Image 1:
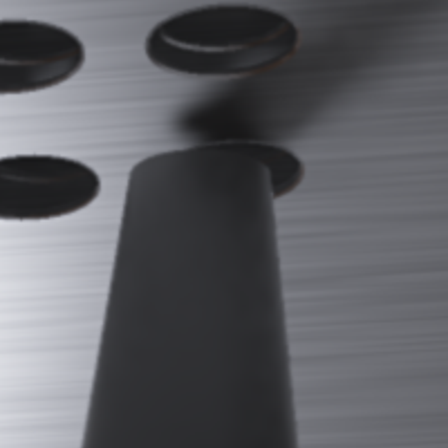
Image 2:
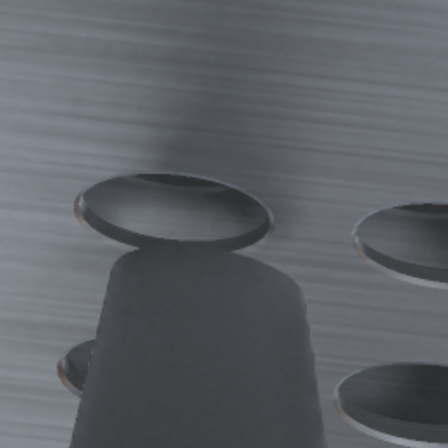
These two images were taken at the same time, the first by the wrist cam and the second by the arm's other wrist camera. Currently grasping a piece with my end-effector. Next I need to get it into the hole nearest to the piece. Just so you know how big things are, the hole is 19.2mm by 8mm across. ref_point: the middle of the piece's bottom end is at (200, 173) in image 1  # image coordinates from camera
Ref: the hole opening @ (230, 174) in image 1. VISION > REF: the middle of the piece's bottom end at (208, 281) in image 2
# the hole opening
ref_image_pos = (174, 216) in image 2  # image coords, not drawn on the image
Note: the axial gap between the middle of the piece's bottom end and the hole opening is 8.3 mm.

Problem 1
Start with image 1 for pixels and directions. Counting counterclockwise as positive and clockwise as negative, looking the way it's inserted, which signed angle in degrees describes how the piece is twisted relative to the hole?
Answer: -4°
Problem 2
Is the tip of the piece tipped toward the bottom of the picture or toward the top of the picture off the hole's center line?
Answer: Up
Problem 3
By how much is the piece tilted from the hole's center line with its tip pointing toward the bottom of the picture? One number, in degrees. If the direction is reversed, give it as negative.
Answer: -3
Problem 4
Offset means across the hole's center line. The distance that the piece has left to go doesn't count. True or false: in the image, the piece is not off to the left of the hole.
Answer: False
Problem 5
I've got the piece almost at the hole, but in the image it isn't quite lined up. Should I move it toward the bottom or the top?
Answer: bottom
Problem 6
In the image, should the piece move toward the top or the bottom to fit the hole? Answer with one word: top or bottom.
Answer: bottom
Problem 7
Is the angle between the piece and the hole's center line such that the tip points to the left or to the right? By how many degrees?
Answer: 0 deg
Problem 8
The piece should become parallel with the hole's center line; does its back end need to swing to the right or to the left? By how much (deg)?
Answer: 0 deg
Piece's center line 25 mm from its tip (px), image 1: (197, 246)
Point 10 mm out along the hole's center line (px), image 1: (231, 196)
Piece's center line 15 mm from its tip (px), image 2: (206, 349)
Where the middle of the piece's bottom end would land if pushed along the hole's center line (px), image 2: (210, 245)
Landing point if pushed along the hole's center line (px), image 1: (201, 156)
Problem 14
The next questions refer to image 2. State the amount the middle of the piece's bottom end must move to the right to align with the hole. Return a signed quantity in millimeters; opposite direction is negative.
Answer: -4
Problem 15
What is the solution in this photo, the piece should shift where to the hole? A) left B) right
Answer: A
